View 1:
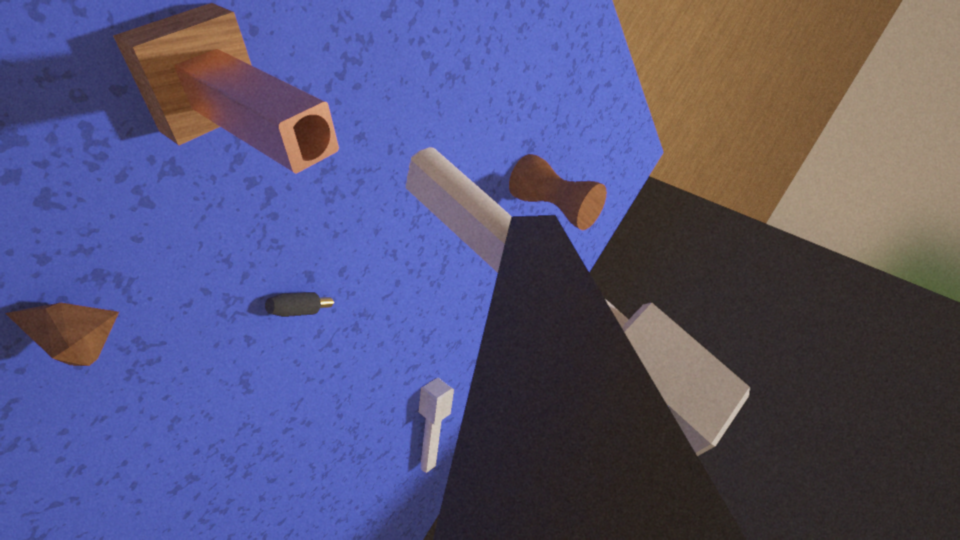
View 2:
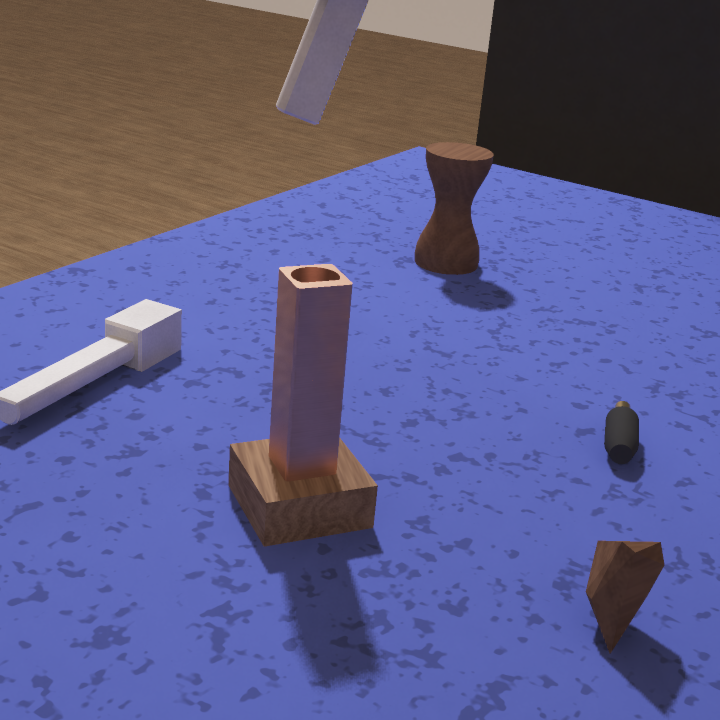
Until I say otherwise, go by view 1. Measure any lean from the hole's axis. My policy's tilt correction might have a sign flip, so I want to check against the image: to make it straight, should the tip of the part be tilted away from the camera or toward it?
The tip should be tilted away from the camera.
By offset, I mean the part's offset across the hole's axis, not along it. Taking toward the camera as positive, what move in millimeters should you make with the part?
-4 mm
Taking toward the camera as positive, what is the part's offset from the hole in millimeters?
4 mm
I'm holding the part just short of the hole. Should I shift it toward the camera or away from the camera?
I should shift it away from the camera.
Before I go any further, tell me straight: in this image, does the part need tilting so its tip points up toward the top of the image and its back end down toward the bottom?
No
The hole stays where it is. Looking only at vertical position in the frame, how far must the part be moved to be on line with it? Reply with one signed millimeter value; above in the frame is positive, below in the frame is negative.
-6 mm
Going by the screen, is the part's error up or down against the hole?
The error is up on the screen.
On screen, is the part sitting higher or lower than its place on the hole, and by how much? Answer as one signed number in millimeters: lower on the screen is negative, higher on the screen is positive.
+6 mm
